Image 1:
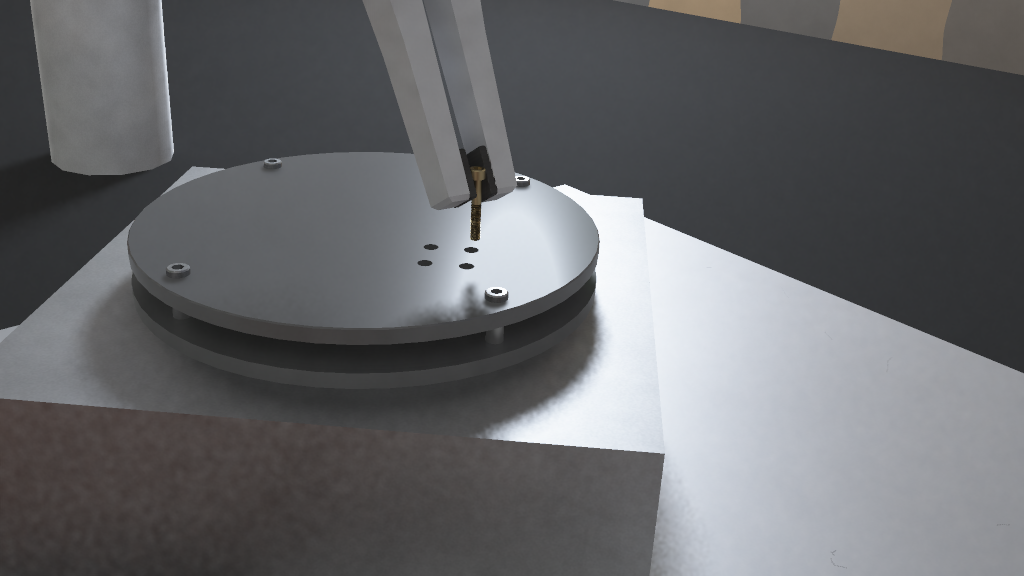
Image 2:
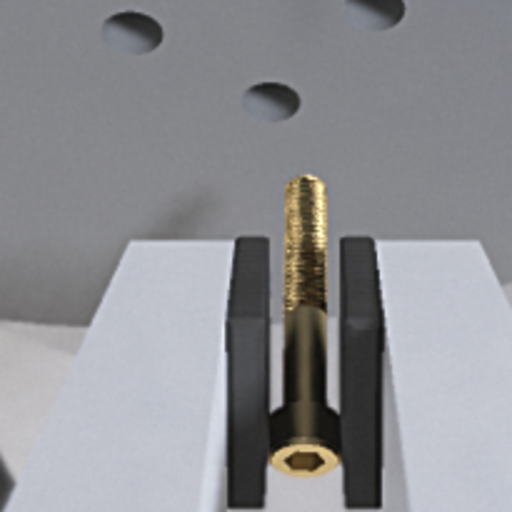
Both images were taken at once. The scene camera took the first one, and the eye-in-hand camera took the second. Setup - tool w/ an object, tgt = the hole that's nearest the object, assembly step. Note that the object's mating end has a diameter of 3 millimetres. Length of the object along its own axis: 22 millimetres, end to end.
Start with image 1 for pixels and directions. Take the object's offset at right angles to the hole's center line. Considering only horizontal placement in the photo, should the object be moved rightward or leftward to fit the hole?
It should be moved leftward.

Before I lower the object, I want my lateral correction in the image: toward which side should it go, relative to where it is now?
The left.

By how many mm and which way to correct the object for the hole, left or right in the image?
2 mm left

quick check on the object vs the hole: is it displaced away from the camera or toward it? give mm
away from the camera, 1 mm

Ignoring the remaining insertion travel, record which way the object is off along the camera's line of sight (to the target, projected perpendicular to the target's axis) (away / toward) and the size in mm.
Away, 1 mm

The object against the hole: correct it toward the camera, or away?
toward the camera
